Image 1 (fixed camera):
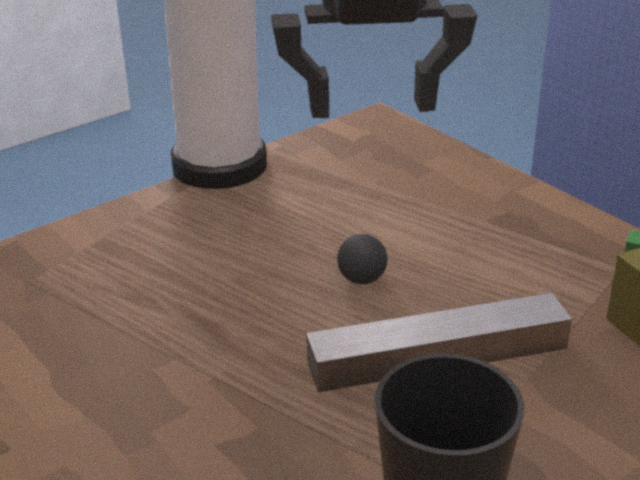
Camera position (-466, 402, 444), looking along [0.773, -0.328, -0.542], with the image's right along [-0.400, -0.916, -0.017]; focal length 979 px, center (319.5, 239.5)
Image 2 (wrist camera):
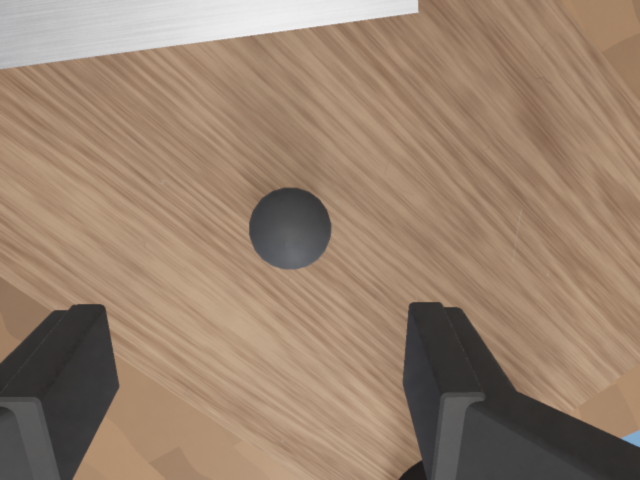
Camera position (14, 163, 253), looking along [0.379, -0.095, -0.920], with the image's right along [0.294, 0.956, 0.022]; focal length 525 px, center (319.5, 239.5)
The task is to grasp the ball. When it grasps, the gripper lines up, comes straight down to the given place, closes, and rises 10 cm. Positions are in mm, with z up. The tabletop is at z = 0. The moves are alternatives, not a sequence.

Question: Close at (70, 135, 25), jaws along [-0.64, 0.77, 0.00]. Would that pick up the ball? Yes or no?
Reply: No

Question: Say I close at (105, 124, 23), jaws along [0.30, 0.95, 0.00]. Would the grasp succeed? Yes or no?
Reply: Yes

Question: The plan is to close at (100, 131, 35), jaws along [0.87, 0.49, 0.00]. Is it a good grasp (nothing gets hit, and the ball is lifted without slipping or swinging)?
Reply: No.

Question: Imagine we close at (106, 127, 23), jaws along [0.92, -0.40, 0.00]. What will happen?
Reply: It's held firmly, and lifts cleanly.

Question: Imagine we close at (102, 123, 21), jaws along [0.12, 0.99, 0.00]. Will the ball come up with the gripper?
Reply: Yes
